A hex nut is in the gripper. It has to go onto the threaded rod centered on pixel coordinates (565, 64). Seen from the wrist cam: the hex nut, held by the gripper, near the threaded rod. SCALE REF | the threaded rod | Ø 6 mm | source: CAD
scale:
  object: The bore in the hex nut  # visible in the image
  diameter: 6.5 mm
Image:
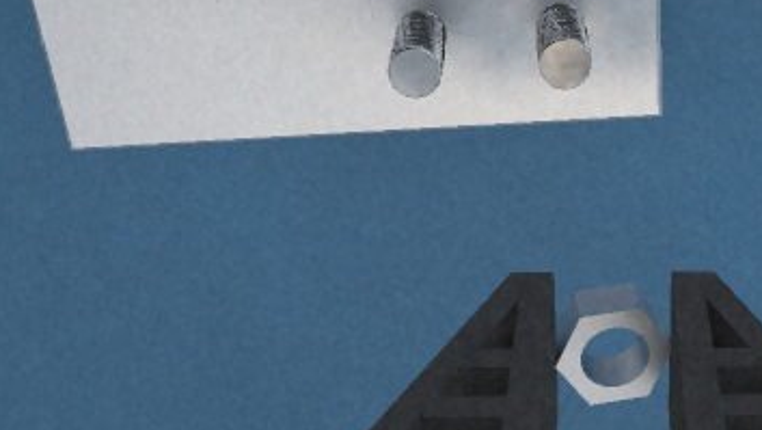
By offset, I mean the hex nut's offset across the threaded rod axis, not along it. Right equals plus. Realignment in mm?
-1 mm
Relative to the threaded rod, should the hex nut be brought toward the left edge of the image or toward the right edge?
It should be brought toward the left edge.
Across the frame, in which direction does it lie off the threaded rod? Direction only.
right
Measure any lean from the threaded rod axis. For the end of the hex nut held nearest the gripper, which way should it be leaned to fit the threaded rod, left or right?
left
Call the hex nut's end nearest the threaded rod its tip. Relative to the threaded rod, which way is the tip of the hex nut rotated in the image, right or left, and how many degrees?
Left, 5.4 degrees
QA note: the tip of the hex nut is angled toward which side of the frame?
Left
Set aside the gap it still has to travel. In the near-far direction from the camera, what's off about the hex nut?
It's too far from the camera.
